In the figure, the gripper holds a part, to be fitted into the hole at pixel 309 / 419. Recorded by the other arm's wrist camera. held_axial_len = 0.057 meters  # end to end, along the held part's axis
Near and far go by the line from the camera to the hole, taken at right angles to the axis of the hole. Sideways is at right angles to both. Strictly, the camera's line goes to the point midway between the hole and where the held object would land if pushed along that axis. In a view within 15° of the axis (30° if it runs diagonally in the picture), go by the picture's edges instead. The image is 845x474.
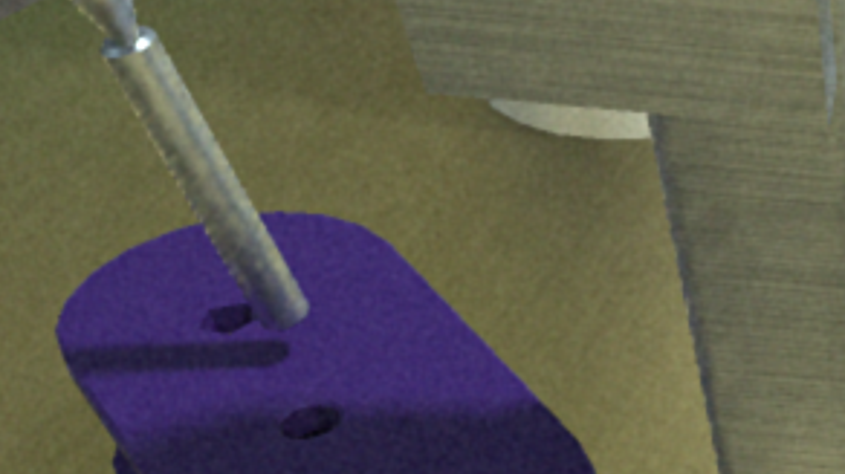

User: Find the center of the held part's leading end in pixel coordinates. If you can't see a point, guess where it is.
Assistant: (287, 318)
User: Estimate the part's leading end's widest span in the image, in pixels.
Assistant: 41 px
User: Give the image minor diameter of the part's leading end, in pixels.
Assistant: 21 px
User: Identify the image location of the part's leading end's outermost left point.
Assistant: (267, 326)
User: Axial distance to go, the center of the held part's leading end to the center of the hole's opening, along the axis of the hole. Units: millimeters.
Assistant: 3.4 mm
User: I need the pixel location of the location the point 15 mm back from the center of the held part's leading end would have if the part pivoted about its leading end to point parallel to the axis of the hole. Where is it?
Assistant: (230, 152)
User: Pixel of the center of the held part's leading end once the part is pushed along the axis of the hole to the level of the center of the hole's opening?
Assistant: (299, 353)
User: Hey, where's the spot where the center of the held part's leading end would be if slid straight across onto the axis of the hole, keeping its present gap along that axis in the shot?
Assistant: (297, 383)
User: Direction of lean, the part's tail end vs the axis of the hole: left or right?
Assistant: left
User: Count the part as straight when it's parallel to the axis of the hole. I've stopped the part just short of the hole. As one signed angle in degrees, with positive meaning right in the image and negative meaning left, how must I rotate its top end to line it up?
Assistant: 10°
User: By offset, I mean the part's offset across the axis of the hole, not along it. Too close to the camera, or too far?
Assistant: Too far.
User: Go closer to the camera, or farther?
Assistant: Closer.
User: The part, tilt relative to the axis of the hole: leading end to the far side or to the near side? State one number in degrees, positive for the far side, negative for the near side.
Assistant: 0
